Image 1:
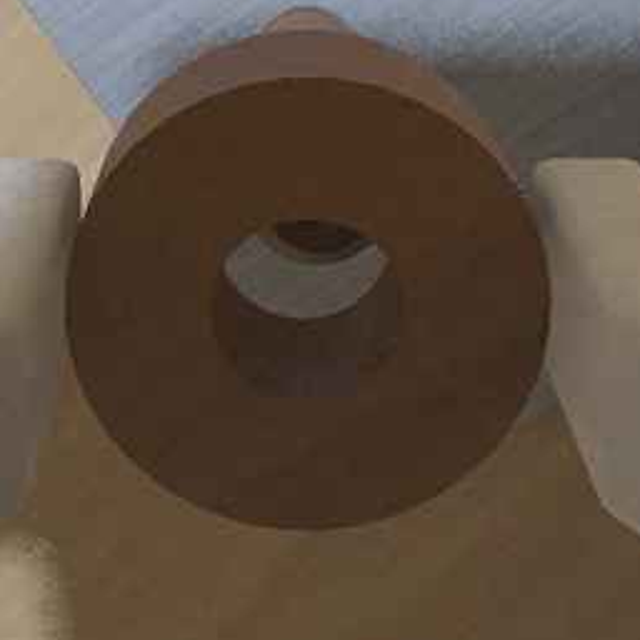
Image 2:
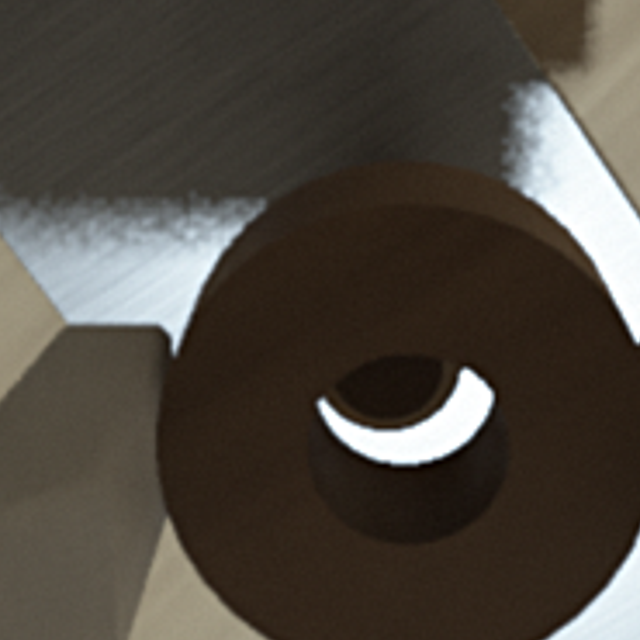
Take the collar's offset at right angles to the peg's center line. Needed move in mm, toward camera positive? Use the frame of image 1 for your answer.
1.1 mm
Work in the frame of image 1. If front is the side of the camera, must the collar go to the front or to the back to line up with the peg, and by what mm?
To the front, 1.1 mm.
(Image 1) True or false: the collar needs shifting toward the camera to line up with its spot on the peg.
True
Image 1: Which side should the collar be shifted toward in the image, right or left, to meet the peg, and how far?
Right, 1.5 mm
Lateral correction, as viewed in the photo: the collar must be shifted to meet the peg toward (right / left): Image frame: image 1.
Right
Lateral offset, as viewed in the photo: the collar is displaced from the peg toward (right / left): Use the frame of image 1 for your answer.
Left
